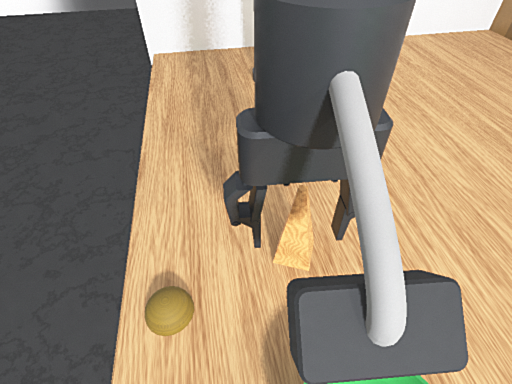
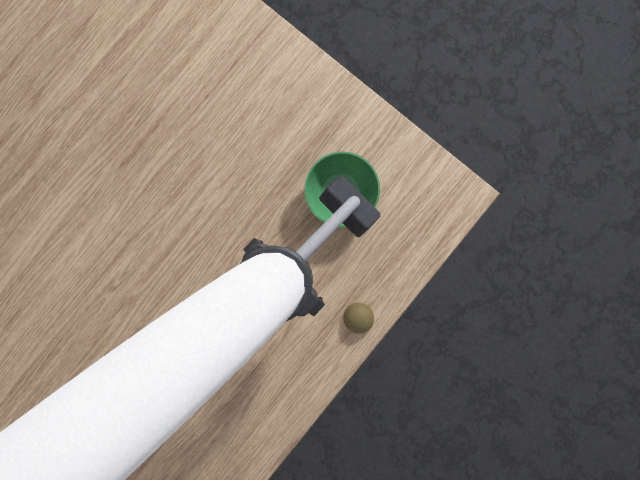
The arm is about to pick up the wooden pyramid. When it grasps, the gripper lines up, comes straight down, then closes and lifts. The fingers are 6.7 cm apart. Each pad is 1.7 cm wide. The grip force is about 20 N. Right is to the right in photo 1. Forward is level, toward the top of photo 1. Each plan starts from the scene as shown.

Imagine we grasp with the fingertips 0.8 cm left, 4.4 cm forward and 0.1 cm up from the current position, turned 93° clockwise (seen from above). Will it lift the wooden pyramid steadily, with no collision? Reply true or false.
false

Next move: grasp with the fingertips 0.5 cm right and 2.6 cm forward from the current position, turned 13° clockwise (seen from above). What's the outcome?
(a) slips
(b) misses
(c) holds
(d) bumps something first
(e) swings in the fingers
c

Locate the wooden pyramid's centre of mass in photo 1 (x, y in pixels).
(296, 235)

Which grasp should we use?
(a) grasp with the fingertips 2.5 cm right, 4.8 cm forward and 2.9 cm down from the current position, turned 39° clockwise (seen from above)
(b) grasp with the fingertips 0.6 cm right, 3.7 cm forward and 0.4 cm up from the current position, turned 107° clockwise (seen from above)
(b)

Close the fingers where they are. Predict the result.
The fingers miss it, and close on air.

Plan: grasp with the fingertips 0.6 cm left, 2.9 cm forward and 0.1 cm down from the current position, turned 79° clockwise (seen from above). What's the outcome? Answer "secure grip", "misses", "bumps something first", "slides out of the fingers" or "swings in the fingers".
slides out of the fingers

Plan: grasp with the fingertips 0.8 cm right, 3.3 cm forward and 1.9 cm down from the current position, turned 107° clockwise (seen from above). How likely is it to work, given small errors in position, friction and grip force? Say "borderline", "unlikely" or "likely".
likely

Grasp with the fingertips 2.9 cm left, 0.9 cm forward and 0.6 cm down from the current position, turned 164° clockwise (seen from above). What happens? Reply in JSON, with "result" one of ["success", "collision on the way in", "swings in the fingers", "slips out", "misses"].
{"result": "collision on the way in"}

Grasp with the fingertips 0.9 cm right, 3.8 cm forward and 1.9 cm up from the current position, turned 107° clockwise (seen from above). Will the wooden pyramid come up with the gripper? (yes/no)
yes

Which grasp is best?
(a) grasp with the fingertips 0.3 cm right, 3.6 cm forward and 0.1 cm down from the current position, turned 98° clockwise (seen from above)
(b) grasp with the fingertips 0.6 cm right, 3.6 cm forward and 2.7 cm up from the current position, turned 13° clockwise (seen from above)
(a)
